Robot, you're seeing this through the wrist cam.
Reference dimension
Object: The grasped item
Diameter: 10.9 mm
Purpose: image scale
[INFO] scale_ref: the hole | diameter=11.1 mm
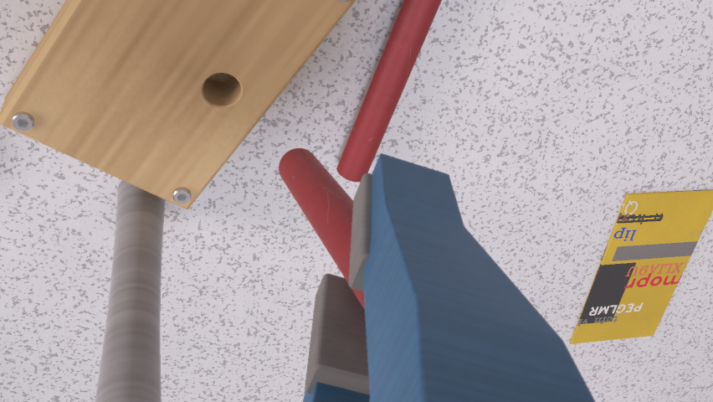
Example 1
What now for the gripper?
Tilt the grasped item's rear end 6° to the left and 19° further from the camera, pivoting on its leading end. Move the grasped item 17.6 mm to the left and 10.0 mm nearer to the camera. Then guide it straight in.
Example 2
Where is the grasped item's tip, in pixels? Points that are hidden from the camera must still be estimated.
[298, 167]
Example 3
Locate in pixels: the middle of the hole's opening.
[222, 90]
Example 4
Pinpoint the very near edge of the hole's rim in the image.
[218, 73]
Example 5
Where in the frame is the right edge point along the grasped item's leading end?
[317, 163]
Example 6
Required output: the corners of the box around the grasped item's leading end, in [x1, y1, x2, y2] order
[278, 148, 317, 186]
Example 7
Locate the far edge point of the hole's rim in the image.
[225, 106]
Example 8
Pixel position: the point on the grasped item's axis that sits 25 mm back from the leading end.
[318, 194]
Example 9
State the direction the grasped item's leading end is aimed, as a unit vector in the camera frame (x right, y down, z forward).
[-0.30, -0.28, 0.91]
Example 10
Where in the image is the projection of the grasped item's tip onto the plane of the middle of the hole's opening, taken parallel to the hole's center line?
[285, 110]
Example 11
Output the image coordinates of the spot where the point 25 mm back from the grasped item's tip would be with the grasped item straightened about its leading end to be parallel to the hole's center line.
[311, 225]
